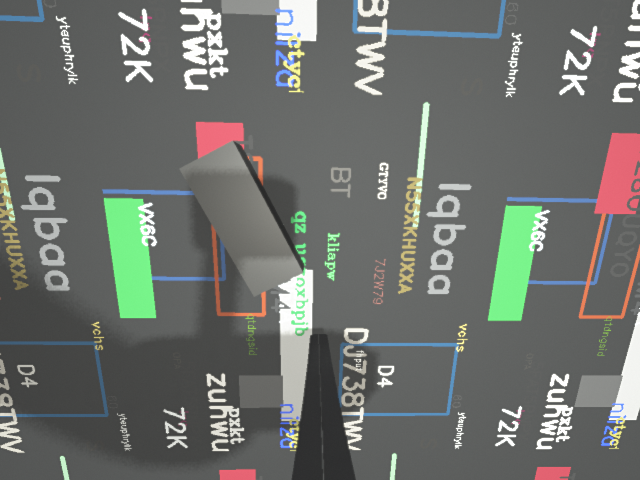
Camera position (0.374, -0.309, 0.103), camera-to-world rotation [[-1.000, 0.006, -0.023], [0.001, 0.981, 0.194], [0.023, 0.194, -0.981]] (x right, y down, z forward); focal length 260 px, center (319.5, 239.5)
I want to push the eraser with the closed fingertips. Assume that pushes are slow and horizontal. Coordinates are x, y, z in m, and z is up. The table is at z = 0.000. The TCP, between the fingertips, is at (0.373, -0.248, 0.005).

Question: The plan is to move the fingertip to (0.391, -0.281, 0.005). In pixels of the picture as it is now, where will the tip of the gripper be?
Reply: (272, 262)

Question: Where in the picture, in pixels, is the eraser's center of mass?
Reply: (247, 221)

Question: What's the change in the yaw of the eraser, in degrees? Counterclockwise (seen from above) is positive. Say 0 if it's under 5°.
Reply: 0

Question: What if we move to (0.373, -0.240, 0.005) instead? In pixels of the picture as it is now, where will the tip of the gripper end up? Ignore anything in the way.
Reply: (318, 357)

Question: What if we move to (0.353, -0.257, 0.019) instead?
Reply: (375, 338)

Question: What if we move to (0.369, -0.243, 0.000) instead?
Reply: (326, 342)
